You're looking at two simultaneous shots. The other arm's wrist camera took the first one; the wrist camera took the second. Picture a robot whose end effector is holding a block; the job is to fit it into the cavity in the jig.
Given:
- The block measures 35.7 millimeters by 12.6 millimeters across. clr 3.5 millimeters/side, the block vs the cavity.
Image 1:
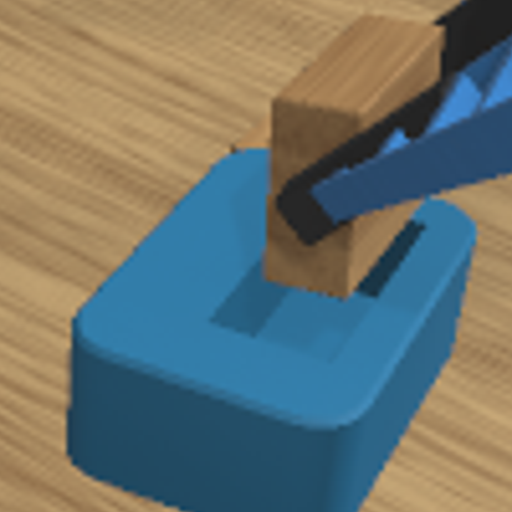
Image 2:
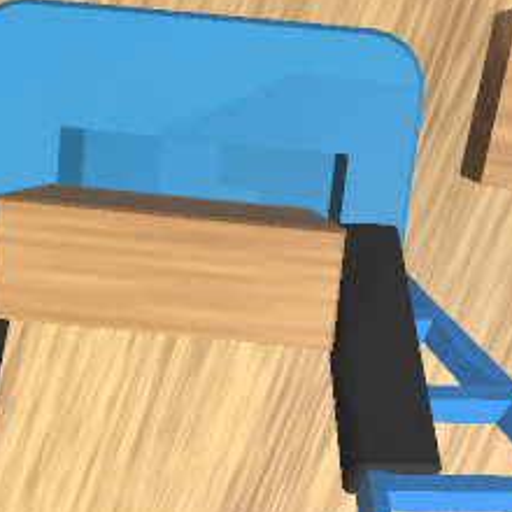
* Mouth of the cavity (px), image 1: (322, 271)
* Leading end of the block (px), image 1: (348, 238)
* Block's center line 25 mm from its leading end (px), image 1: (360, 82)
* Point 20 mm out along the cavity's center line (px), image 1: (339, 158)
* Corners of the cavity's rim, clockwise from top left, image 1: (313, 191), (427, 225), (332, 363), (207, 322)
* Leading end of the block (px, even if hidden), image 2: (176, 240)
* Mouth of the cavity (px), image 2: (197, 205)
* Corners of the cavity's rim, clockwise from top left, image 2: (60, 126), (348, 154), (332, 284), (52, 254)
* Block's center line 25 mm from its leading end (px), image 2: (166, 268)
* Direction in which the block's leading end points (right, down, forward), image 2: [0.00, -0.08, 1.00]
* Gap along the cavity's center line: 0.8 cm
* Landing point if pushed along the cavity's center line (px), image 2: (181, 229)
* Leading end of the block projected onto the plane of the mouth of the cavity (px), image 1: (341, 284)
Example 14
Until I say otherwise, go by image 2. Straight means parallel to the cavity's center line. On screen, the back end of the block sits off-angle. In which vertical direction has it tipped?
Up
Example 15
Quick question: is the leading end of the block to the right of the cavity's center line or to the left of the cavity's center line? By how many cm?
Left, 0.2 cm
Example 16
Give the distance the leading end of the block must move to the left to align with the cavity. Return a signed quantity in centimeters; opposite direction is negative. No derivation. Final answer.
-0.2
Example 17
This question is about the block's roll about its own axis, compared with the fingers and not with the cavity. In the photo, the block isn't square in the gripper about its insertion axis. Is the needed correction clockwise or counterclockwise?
Counterclockwise
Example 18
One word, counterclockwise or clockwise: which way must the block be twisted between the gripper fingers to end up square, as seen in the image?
counterclockwise
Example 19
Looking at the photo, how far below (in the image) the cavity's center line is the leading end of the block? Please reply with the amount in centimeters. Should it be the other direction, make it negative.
0.4
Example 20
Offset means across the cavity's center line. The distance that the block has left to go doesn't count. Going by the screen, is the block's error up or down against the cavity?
The error is down on the screen.
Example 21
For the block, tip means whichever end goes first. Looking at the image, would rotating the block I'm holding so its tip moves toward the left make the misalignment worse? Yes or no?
Yes
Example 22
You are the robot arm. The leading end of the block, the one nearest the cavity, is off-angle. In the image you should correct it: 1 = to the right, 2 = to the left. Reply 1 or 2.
1
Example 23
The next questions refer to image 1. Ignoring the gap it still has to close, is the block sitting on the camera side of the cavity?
Yes
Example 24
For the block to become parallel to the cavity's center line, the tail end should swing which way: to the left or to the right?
Right
